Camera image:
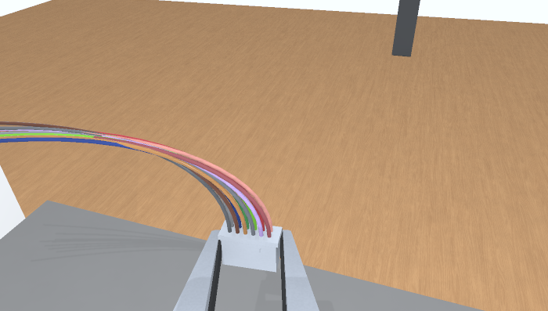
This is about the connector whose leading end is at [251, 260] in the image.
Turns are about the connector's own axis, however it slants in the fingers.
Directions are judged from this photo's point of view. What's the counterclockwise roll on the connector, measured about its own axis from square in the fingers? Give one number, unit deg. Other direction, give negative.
-12
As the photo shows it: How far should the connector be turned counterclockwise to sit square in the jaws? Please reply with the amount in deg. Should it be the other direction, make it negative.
12
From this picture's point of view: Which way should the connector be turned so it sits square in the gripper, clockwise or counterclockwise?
counterclockwise
